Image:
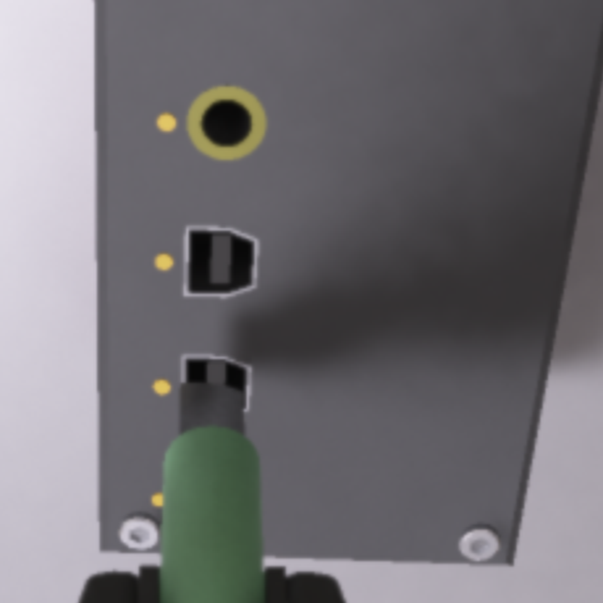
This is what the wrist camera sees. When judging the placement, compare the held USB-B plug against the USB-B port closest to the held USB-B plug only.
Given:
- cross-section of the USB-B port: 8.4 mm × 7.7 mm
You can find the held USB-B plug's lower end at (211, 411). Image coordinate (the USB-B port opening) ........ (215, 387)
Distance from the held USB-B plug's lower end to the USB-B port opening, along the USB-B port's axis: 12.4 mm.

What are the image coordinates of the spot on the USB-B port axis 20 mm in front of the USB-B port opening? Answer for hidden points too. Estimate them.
(213, 484)

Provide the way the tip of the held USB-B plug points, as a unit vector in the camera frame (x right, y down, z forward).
[0.00, -0.65, 0.76]

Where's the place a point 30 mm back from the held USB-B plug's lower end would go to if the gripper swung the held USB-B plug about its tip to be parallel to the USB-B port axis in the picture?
(208, 574)

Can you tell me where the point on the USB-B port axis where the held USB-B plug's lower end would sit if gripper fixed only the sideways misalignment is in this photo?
(214, 445)

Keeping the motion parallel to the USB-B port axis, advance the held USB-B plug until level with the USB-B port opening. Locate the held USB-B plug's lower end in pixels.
(213, 353)

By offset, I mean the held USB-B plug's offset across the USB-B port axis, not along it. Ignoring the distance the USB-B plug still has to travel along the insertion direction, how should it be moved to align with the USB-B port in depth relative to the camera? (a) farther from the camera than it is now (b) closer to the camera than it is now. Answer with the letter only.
a

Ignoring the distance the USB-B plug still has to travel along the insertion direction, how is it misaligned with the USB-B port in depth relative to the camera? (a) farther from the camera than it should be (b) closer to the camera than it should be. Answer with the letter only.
b

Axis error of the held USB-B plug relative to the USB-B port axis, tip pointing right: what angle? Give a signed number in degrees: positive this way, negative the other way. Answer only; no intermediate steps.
-1
